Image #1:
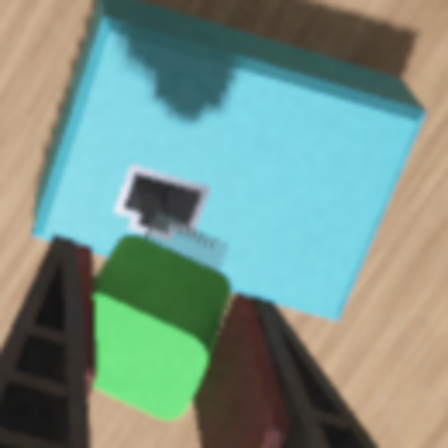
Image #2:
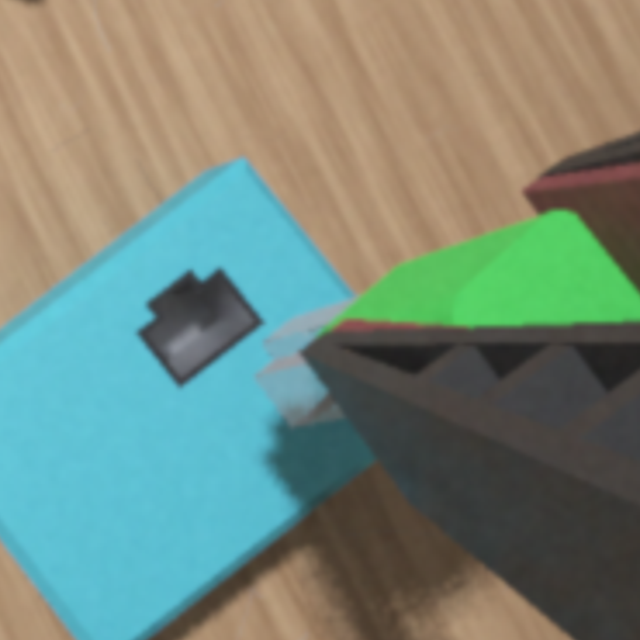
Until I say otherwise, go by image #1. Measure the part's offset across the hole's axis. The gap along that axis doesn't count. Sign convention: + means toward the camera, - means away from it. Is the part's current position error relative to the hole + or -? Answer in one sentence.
The error is +.

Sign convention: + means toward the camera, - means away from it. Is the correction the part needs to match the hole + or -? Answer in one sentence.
The correction is -.

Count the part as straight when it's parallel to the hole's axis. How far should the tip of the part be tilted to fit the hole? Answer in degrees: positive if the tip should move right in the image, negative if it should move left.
-15°

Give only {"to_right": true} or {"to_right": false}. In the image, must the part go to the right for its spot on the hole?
{"to_right": false}

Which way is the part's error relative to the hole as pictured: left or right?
Right

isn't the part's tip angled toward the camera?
no
